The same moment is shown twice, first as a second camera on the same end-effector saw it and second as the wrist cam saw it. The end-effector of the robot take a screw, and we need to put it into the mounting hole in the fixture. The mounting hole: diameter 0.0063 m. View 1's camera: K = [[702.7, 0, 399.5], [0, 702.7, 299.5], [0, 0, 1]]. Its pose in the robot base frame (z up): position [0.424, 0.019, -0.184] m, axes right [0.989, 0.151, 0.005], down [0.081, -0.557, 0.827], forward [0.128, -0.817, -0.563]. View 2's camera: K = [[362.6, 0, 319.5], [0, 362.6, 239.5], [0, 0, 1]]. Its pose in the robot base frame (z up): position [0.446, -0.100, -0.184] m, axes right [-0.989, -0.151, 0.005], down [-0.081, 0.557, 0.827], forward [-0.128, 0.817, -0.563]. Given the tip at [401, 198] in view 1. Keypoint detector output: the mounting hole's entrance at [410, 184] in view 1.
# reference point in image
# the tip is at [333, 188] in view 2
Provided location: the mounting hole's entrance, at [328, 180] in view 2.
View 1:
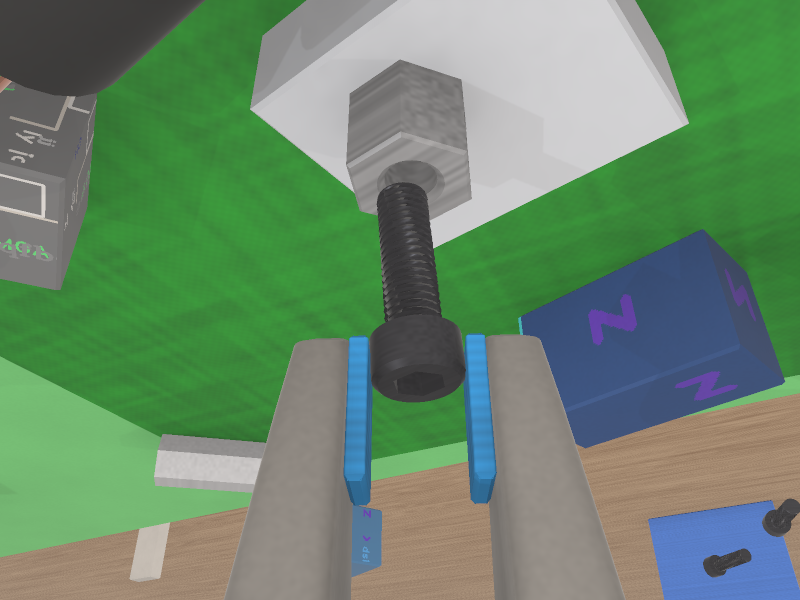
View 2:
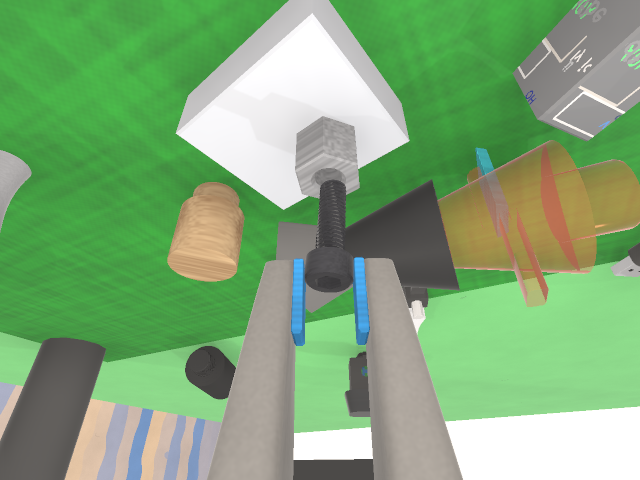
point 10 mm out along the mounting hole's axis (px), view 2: [329, 215]
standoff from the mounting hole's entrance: 2.2 mm
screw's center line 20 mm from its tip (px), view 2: [329, 264]
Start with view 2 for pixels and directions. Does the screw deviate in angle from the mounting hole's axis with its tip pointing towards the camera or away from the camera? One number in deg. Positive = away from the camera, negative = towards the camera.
+1
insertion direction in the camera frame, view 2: [-0.01, -0.83, 0.56]
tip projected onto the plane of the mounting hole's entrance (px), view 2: [333, 180]
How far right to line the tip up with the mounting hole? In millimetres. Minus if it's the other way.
-1.1
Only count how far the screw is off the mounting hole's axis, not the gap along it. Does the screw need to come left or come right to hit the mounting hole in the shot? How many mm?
Left, 1.1 mm
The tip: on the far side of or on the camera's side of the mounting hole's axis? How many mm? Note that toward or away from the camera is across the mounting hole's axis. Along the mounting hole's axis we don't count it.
far side, 0.1 mm
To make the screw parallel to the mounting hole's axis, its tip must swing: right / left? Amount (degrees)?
left, 4 deg
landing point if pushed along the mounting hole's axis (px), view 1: [401, 184]
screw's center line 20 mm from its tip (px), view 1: [416, 348]
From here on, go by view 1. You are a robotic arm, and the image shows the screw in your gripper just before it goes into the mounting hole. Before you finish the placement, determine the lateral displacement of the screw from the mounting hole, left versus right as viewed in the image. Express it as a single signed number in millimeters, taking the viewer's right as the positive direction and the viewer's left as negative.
-1.1 mm
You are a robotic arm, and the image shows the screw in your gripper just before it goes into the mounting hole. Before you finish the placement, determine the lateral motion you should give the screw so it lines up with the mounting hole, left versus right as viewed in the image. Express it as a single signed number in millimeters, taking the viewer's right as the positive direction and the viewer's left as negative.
+1.1 mm
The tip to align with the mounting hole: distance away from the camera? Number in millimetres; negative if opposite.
+0.1
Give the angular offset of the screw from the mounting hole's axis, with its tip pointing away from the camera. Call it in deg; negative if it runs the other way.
-1
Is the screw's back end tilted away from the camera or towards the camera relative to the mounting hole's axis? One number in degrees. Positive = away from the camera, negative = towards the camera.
+1
